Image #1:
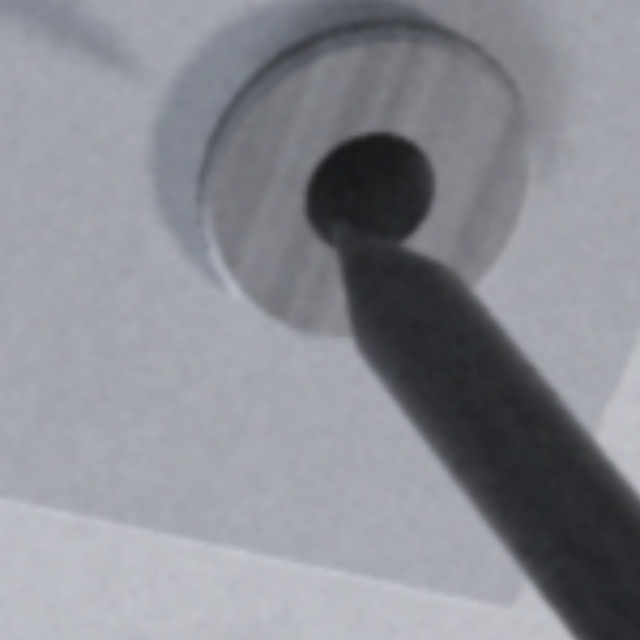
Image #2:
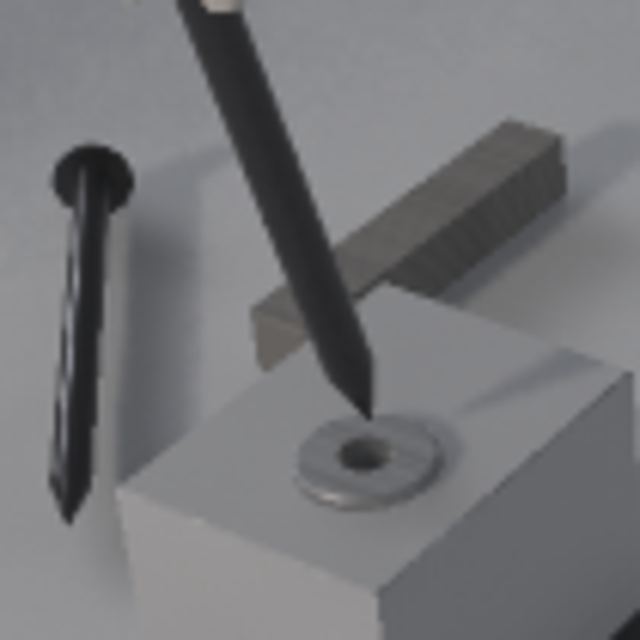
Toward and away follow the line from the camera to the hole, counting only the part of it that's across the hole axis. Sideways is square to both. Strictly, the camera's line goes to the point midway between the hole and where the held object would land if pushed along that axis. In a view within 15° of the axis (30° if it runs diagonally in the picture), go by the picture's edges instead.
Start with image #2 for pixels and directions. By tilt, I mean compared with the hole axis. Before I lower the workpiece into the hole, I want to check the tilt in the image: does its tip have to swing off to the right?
No
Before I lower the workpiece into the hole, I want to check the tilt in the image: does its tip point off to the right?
Yes
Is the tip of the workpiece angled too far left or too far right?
Too far right
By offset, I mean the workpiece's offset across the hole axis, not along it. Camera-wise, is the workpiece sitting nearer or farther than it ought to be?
farther
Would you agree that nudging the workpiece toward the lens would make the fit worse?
No
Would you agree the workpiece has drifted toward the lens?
No
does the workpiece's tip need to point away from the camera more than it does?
no
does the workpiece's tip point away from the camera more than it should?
yes
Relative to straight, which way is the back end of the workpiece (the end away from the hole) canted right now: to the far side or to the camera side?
Camera side
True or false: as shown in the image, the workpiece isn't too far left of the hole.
True
